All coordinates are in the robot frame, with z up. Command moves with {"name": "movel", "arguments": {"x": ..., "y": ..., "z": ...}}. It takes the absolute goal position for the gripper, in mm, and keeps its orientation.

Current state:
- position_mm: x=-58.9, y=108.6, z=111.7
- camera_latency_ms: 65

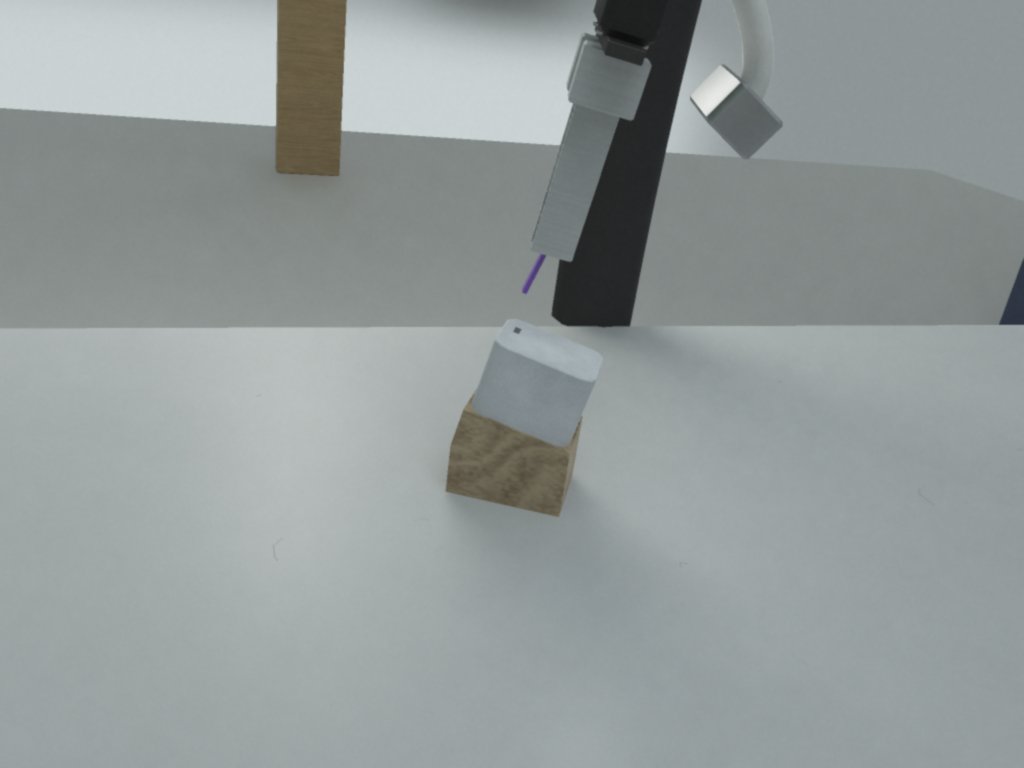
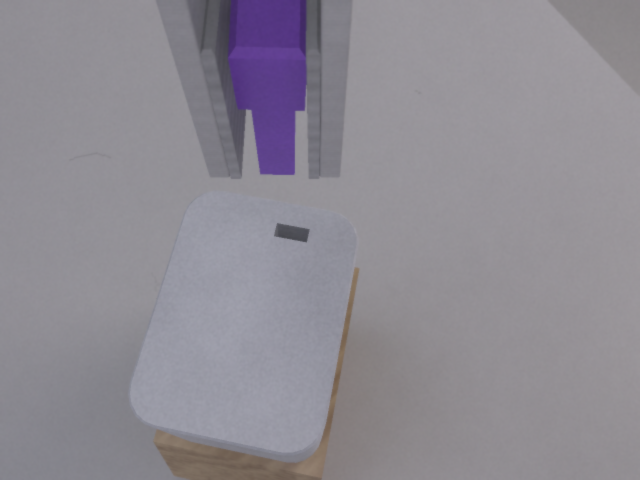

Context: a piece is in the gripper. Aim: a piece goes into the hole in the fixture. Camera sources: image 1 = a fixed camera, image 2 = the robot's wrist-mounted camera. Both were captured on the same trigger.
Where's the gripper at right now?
x=-58.9, y=108.6, z=111.7
